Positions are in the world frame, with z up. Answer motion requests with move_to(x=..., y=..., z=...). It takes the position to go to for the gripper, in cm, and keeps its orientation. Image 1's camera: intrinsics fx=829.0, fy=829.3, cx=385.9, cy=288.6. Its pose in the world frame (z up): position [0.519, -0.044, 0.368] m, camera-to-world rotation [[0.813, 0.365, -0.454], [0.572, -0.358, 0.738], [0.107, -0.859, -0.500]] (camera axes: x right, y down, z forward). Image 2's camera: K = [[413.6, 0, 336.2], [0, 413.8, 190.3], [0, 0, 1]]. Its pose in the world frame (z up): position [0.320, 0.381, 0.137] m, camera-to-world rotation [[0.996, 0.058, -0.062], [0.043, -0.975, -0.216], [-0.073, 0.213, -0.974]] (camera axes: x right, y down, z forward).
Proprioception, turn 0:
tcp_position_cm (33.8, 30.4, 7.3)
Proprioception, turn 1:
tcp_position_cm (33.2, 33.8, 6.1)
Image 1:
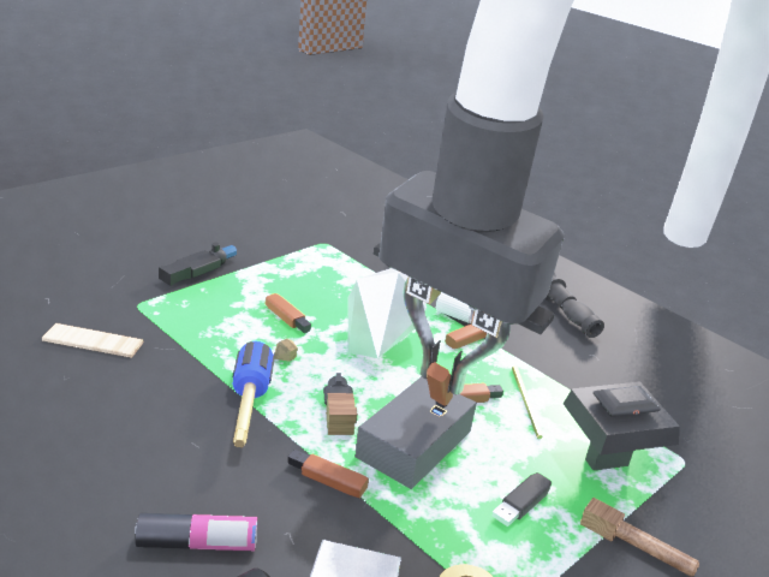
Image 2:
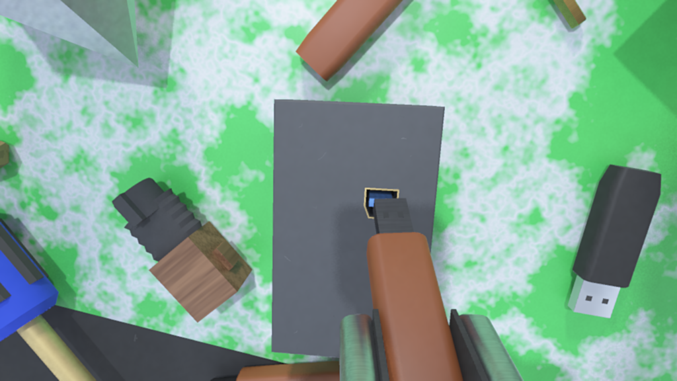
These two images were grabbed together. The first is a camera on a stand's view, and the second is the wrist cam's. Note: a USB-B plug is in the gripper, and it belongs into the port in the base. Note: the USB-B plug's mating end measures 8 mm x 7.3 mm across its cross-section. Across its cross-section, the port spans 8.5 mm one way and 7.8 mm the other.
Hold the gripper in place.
move_to(x=33.2, y=33.8, z=6.1)
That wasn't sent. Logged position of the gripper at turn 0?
(33.8, 30.4, 7.3)
